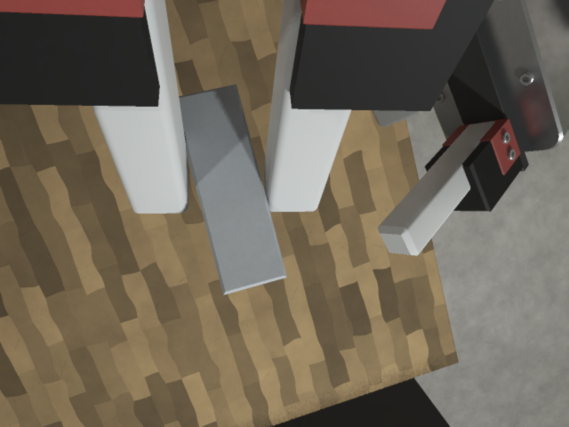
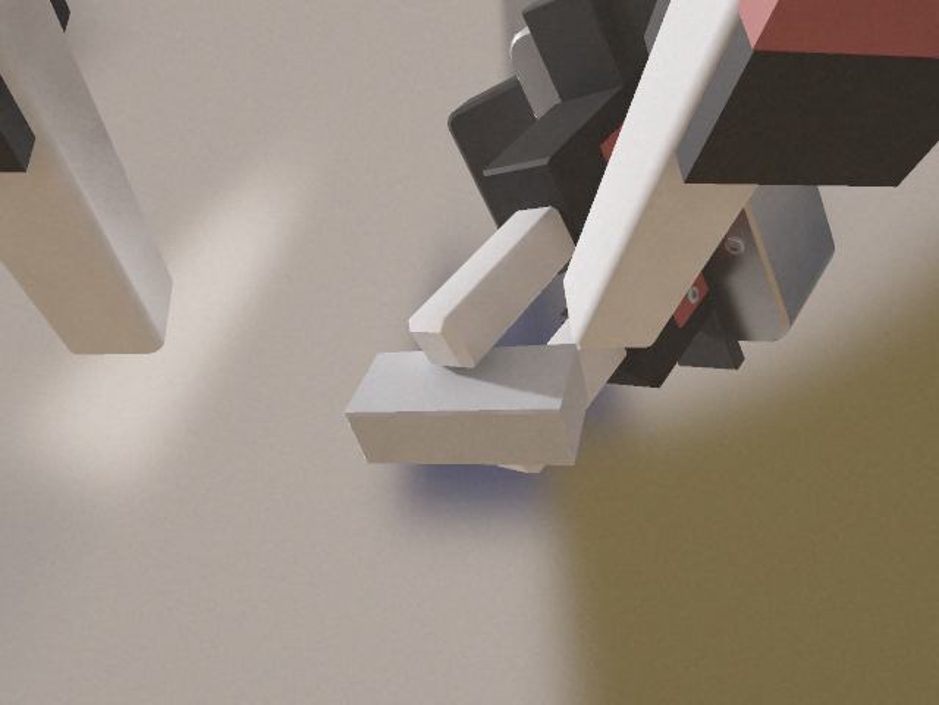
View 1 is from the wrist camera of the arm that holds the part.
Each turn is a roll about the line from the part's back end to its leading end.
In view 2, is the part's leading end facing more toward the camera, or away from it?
Toward

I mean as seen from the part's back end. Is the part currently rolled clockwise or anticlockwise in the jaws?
Anticlockwise

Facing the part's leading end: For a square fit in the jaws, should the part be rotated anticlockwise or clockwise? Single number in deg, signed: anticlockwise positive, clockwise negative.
14
